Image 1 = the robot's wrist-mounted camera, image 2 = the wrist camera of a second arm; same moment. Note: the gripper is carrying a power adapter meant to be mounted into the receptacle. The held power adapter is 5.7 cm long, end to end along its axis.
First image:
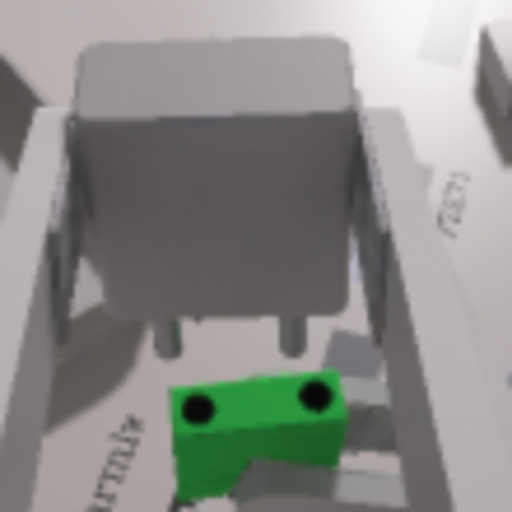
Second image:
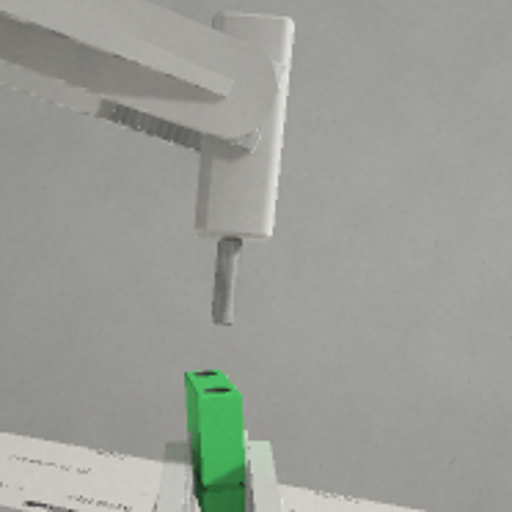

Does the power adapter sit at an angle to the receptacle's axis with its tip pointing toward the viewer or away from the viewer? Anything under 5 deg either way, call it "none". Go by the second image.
none
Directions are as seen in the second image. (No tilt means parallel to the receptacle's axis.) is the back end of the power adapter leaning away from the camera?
yes
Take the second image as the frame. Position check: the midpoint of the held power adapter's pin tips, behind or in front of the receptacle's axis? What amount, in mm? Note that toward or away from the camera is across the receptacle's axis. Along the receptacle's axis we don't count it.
Behind, 4.3 mm
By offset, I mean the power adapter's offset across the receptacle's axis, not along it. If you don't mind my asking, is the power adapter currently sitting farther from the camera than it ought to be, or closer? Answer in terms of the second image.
farther
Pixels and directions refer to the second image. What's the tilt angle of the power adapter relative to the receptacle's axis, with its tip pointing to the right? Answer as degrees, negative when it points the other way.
-8.3
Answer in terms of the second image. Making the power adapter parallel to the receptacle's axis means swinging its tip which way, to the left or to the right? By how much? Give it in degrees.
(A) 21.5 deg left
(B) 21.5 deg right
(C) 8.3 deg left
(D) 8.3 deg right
D
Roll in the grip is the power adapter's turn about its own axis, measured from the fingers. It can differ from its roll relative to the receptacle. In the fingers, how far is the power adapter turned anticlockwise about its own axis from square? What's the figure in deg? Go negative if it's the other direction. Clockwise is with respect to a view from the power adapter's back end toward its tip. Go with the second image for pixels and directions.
-0.2
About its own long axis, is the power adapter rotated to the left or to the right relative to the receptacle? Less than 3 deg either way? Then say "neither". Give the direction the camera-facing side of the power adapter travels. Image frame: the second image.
Left
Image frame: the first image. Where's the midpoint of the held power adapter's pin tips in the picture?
[231, 349]
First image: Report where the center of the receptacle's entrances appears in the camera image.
[257, 402]
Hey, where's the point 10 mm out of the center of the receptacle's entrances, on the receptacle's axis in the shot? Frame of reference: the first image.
[258, 375]
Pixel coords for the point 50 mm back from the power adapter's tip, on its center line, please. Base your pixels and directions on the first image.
[215, 119]
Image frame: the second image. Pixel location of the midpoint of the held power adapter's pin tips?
[221, 321]
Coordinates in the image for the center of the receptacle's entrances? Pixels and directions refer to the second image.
[210, 381]
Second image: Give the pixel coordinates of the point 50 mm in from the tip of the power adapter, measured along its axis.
[245, 79]
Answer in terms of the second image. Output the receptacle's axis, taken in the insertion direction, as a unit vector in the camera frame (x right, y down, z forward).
[0.06, 0.97, 0.22]
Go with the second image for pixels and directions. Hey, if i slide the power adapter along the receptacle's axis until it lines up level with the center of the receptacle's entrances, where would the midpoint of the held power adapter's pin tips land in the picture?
[224, 377]
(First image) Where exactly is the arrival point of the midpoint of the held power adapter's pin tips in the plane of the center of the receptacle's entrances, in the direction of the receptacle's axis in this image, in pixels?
[230, 384]
